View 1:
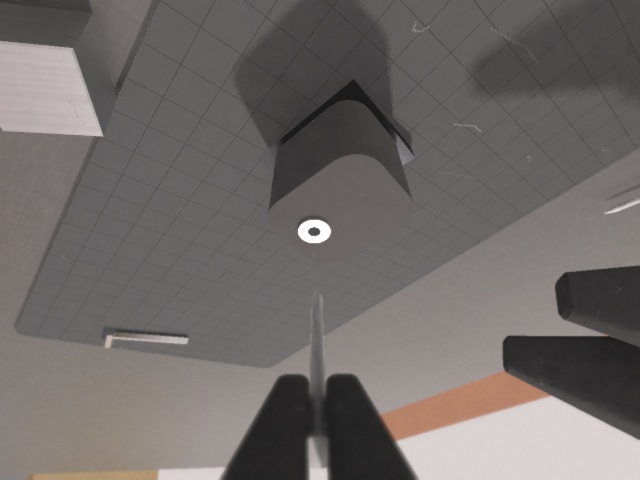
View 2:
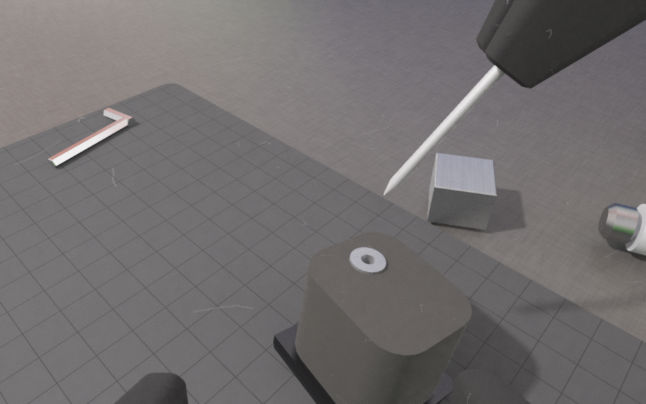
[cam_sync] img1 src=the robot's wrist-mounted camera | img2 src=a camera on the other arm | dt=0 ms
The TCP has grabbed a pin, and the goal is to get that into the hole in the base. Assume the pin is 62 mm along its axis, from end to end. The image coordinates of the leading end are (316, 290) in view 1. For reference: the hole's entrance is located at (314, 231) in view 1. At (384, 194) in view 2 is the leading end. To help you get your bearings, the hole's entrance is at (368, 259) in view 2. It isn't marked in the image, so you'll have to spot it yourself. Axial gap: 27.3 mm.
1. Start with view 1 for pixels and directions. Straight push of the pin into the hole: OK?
No. Swing the pin's tail end 25° away from the camera, pivoting on its leading end. Shift the pin 0.8 mm left and 0.6 mm towards the camera. Then push it straight in.
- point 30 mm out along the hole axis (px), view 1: (314, 295)
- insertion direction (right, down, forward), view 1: [-0.01, -0.71, 0.71]
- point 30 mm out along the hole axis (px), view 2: (388, 186)
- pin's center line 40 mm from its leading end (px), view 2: (478, 92)
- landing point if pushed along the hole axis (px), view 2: (366, 260)
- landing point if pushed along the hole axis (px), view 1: (316, 233)
